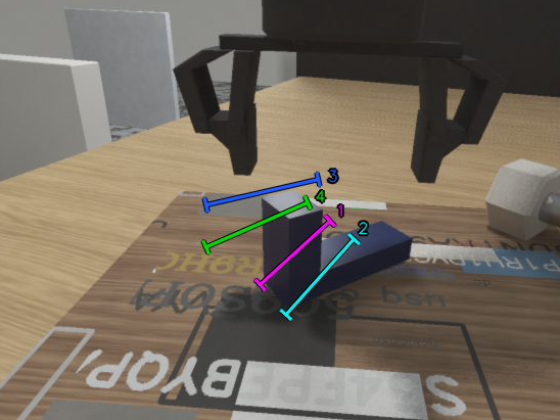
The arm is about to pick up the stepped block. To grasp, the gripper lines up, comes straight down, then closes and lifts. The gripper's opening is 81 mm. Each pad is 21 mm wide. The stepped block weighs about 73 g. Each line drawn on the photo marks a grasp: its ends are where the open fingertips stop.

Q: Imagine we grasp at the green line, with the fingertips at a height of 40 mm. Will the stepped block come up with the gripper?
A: Yes
